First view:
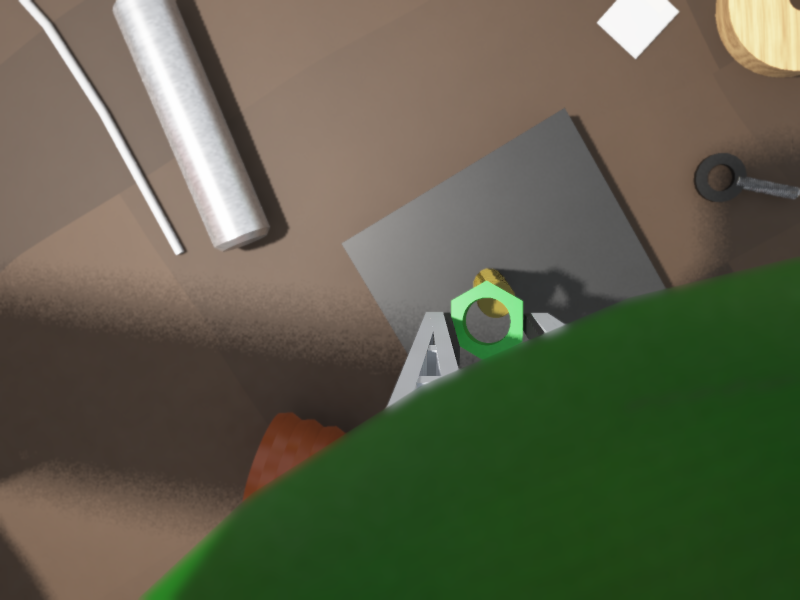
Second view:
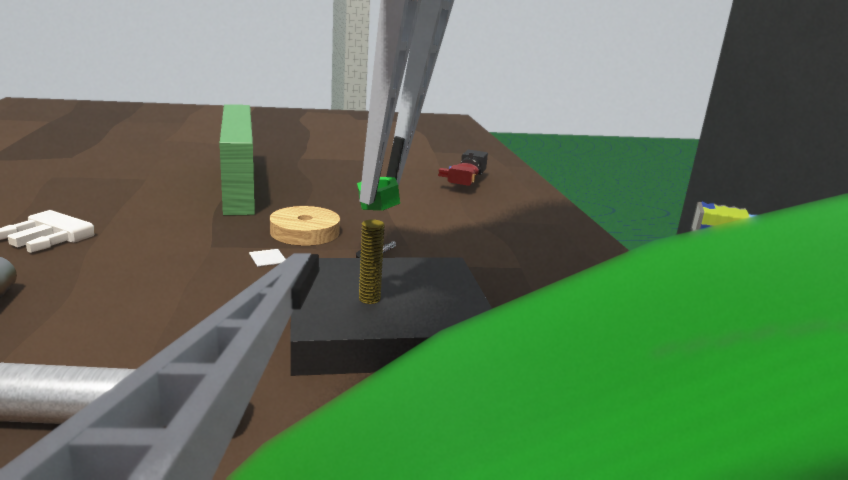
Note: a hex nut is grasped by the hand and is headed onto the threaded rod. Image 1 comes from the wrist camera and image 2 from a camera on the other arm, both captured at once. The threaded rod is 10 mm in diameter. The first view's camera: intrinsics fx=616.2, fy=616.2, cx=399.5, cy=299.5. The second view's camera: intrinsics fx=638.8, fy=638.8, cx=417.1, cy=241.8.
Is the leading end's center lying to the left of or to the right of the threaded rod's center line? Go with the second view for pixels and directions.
Right

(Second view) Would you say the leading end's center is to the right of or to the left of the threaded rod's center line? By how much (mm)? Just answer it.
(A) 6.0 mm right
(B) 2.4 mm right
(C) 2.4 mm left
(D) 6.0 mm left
B

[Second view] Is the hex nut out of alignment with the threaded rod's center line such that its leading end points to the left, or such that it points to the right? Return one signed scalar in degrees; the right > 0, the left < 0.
10

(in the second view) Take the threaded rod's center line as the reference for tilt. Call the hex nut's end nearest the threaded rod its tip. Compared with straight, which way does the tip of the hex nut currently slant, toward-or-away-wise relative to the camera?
Away from the camera

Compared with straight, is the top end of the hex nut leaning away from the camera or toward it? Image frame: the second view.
Toward

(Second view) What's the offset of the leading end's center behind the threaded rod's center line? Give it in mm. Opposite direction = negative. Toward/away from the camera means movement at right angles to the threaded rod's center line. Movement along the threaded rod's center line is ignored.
-3.5

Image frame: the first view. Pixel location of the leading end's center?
(488, 320)

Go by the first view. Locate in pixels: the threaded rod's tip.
(496, 299)

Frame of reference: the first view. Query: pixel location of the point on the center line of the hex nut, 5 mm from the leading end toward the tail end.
(487, 320)

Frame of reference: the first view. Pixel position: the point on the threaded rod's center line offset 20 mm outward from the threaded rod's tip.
(501, 312)

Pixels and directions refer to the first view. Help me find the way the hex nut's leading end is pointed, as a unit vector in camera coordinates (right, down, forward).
[0.20, 0.00, 0.98]

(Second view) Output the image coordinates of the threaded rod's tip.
(373, 223)

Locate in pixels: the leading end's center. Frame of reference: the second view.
(379, 203)

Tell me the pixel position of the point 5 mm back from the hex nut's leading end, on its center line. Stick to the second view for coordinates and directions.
(378, 191)

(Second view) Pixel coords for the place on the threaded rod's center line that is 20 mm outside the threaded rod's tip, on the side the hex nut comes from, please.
(375, 178)

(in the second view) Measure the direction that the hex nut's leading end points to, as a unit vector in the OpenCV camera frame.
[0.10, 0.90, 0.42]

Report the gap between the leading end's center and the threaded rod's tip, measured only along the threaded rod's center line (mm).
10.5

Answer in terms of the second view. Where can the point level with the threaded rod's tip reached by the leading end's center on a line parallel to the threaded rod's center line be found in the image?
(378, 226)

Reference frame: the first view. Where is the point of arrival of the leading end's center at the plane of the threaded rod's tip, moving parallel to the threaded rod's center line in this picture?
(486, 313)

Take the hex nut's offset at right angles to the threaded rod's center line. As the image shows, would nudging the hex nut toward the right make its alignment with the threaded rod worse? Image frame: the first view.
No

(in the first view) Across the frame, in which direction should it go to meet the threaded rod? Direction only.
right
